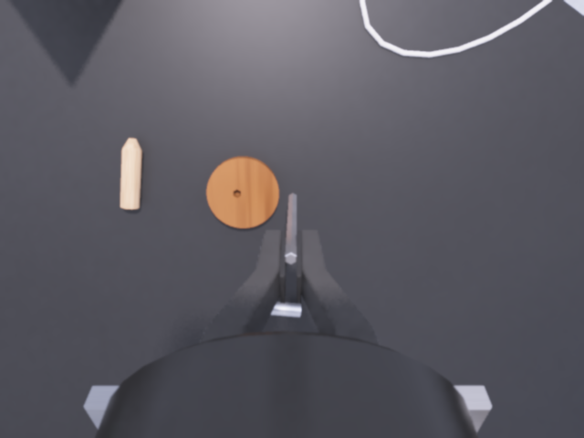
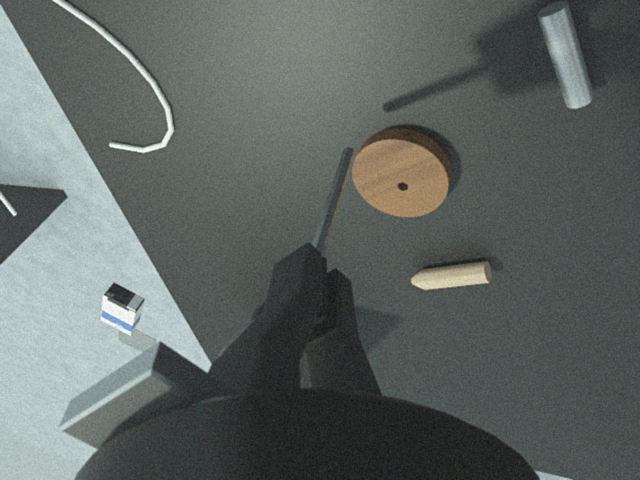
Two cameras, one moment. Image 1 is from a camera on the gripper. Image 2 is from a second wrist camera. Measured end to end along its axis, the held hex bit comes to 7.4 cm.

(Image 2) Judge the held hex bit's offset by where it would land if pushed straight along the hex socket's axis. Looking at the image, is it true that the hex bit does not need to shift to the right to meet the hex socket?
No
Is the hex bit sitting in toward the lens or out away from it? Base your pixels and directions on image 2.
in
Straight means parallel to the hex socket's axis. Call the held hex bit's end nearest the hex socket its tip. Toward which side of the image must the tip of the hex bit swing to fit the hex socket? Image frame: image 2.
Right
